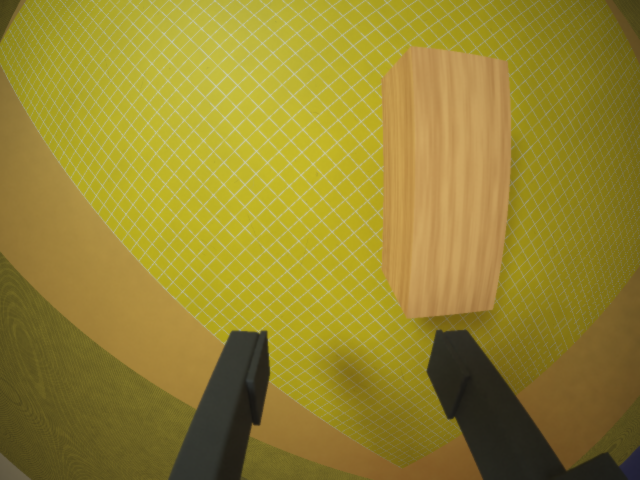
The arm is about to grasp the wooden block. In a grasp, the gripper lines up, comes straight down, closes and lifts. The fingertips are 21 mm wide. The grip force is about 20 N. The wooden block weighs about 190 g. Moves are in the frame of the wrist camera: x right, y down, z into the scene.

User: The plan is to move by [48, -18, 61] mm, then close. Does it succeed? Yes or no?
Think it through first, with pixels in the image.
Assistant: Open fingertips: [370, 284] and [470, 283]
Their height above the table: 19 mm
Way in: clear.
The fingers overlap it by 42 mm from their tips.
Width at the pads: 45 mm
Once gripped, the pads press on it head-on.
Weight: about 190 g
Center of mass: [438, 181], 56 mm horizontally from the middle of where it's gripped
The pads can hold that.
Answer: Yes

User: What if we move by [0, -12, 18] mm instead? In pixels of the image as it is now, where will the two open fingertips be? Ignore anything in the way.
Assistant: [274, 312] and [419, 313]

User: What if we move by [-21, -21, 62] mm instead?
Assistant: [249, 278] and [360, 281]

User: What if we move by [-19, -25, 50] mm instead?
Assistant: [248, 274] and [367, 277]

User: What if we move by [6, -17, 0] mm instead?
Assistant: [284, 311] and [448, 310]
